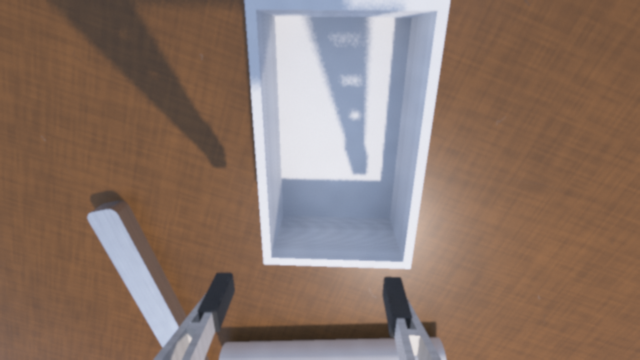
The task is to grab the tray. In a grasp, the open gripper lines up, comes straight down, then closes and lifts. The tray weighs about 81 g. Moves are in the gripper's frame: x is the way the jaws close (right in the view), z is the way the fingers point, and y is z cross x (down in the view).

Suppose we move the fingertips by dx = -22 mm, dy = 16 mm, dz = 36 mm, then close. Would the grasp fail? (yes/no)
yes
